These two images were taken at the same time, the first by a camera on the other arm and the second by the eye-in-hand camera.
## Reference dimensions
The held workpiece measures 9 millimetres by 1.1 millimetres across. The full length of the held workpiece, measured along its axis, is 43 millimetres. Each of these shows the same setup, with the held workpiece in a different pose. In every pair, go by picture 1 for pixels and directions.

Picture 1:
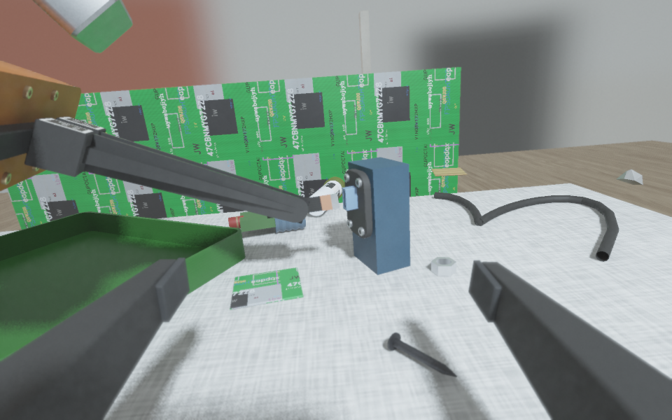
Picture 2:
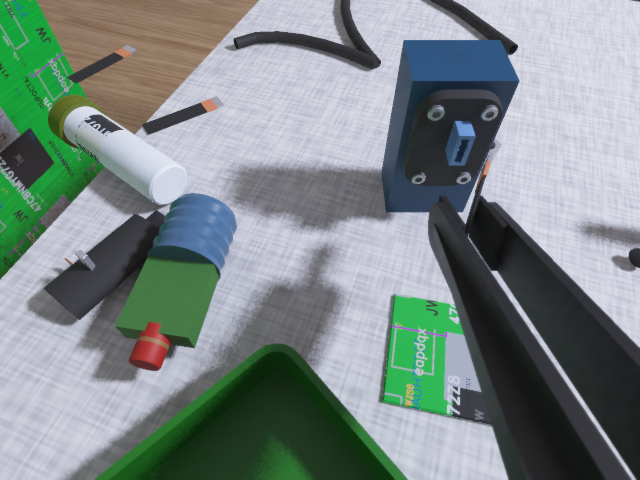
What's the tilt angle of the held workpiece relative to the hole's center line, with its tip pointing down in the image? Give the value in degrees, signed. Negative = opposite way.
2
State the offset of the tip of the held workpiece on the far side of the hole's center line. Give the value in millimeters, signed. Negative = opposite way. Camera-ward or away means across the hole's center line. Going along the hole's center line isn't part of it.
-6.7

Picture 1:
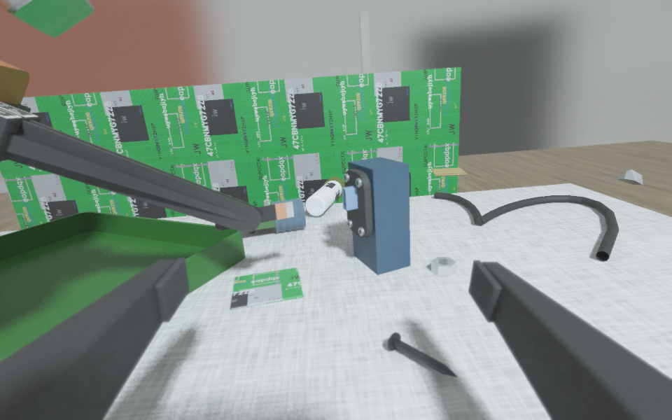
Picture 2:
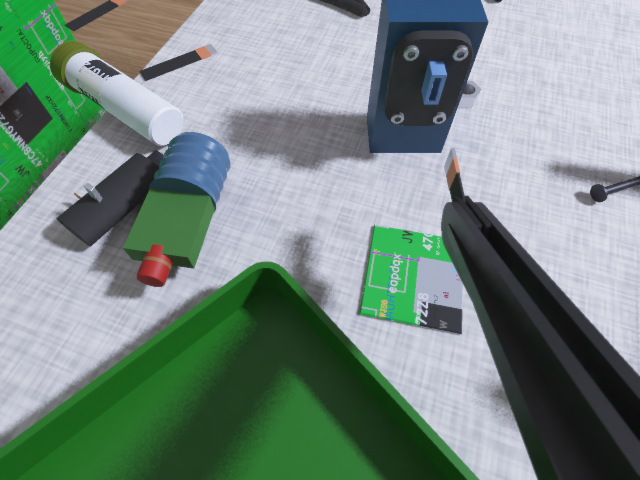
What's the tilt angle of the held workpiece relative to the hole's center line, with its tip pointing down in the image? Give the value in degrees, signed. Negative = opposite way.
0
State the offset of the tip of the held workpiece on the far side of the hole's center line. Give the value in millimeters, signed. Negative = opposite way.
0.0

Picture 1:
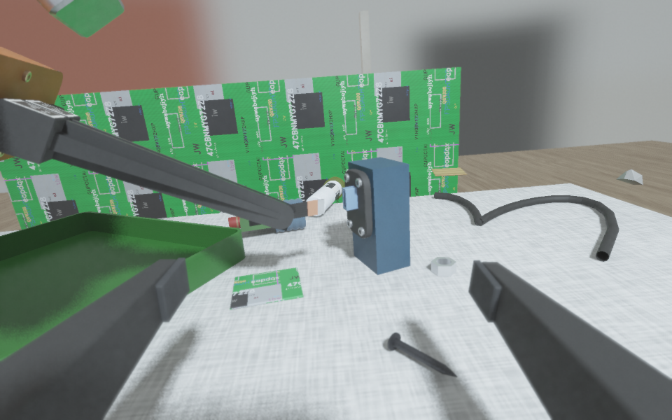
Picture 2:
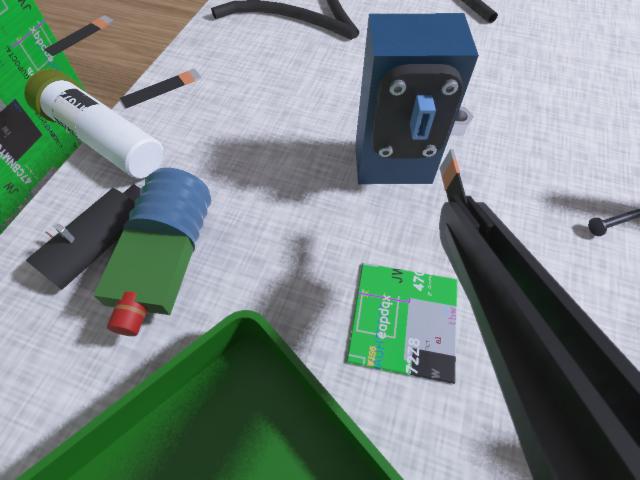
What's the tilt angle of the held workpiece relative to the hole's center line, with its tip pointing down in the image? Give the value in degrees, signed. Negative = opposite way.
1
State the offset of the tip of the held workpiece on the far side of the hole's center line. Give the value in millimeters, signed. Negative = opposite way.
-5.0

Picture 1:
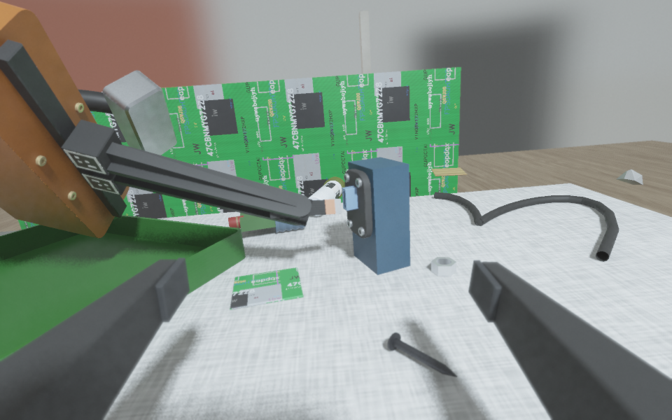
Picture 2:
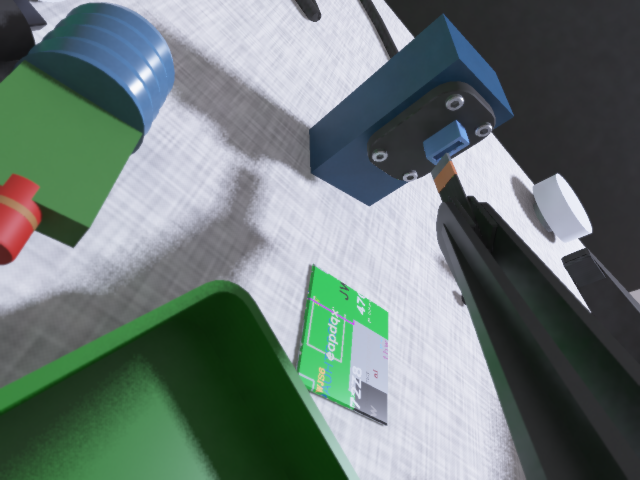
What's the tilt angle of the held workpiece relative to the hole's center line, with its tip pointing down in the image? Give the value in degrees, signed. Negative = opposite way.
7
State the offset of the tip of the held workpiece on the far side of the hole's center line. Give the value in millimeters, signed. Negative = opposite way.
1.1

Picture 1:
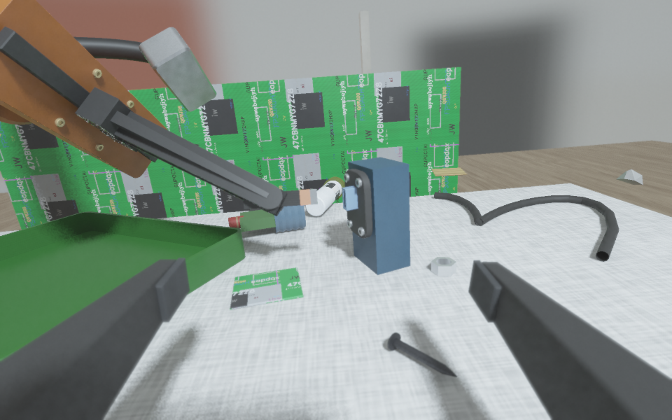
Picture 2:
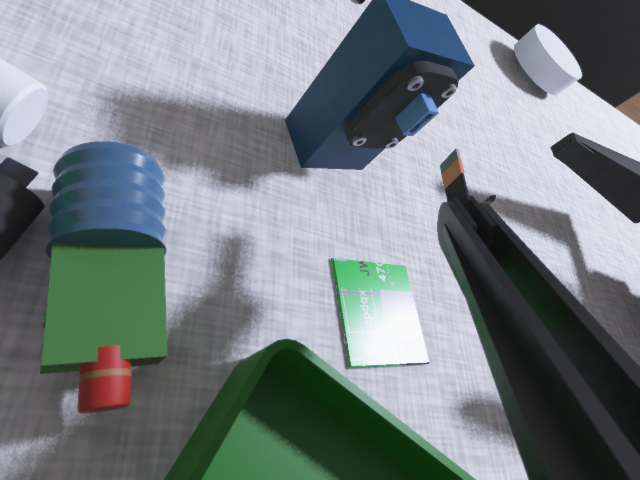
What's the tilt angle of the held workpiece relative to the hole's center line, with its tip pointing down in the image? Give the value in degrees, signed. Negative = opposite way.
6
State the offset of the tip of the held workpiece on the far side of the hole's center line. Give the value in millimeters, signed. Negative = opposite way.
-0.8

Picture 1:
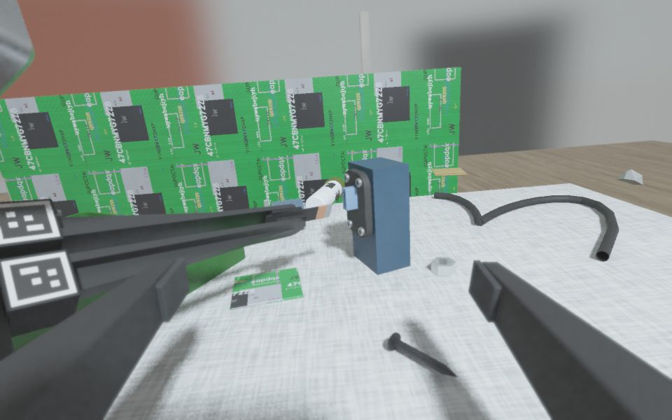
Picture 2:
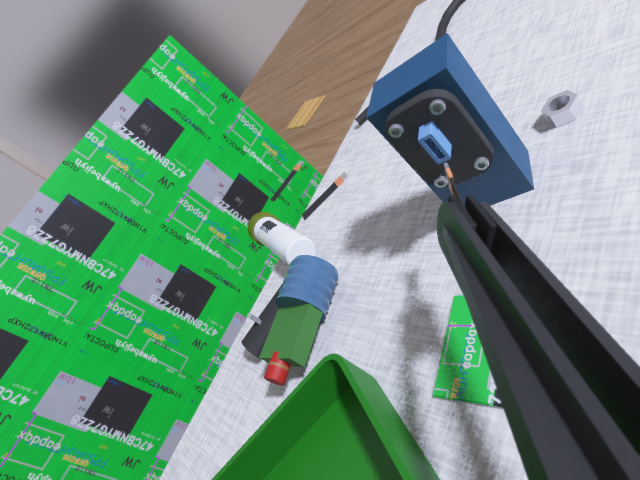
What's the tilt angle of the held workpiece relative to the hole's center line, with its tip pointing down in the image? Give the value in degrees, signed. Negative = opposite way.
0
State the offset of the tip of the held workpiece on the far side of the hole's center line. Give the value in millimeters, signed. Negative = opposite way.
-1.4
